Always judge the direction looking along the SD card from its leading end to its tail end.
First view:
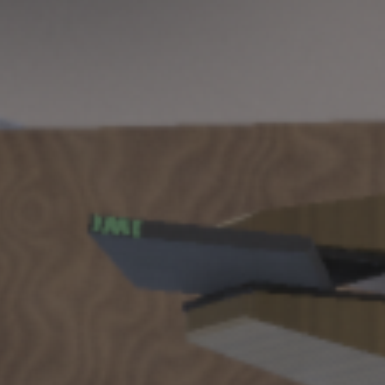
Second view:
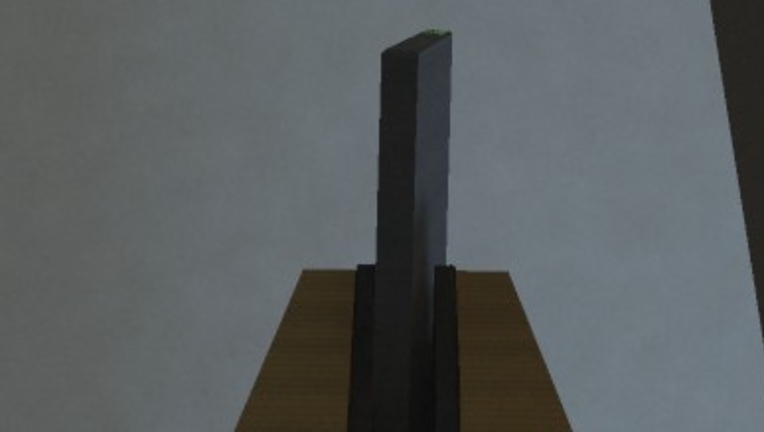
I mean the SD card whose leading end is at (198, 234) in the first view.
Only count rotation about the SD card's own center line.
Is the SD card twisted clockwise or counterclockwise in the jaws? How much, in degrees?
Clockwise, 6.3°
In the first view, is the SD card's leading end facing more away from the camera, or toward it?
Toward
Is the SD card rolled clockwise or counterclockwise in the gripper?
Clockwise
